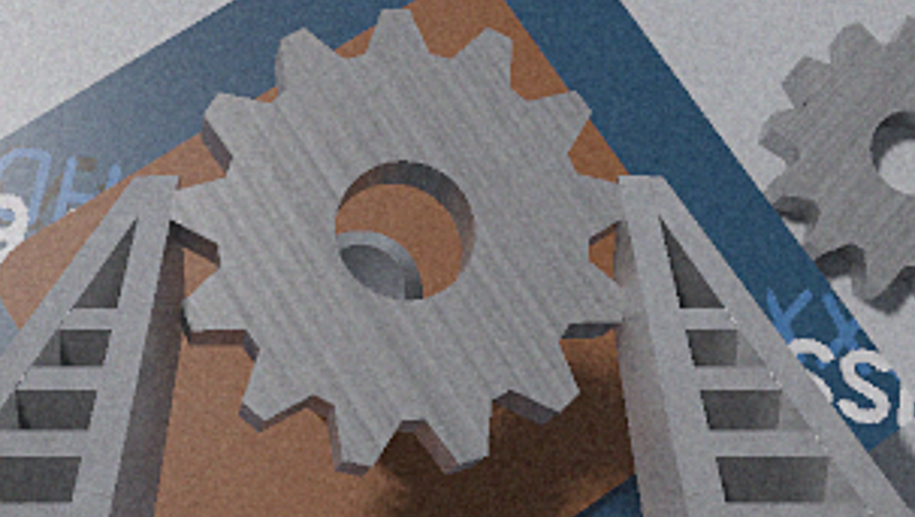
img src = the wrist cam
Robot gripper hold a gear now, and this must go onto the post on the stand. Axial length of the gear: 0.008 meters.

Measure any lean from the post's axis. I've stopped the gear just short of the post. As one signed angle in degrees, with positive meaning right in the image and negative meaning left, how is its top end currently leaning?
5°
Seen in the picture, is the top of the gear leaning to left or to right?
right
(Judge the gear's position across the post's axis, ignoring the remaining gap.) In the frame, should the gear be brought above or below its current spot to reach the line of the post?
Below
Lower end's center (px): (394, 250)
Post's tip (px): (361, 288)
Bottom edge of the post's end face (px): (360, 332)
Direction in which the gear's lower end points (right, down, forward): [-0.12, 0.34, 0.93]
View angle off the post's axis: 11 degrees
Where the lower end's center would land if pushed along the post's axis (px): (390, 269)
